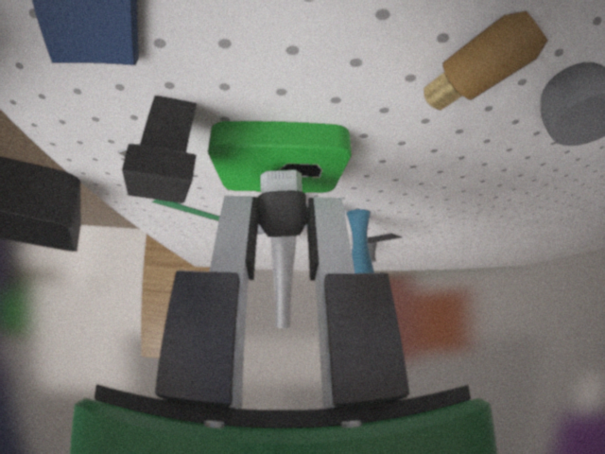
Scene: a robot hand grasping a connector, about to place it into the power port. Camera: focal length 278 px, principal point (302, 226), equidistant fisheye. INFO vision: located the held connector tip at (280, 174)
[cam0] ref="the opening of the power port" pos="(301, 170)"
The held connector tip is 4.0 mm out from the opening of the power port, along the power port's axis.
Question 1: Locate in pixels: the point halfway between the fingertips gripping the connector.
(282, 207)
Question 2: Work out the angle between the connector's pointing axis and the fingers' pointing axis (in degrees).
34°
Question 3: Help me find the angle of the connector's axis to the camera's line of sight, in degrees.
74°
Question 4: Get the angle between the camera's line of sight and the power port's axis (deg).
64°
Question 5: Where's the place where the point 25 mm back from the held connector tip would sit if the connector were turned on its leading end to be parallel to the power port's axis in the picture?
(279, 225)
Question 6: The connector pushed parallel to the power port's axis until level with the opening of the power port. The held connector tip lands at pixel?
(281, 167)
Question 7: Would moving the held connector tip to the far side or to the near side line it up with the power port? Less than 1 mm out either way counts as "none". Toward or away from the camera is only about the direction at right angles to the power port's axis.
Far side
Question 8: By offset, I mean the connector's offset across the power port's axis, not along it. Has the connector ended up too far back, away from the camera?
No
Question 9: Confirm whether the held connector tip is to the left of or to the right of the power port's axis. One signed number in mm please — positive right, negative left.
-10
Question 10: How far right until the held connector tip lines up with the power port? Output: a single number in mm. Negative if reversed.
10
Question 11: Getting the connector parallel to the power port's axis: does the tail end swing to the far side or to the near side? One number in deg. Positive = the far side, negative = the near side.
-9
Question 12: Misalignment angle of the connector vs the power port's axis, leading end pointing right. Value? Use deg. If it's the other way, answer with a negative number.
-4
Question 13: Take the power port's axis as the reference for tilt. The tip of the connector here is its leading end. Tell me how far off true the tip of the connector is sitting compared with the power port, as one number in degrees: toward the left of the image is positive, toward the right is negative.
4°
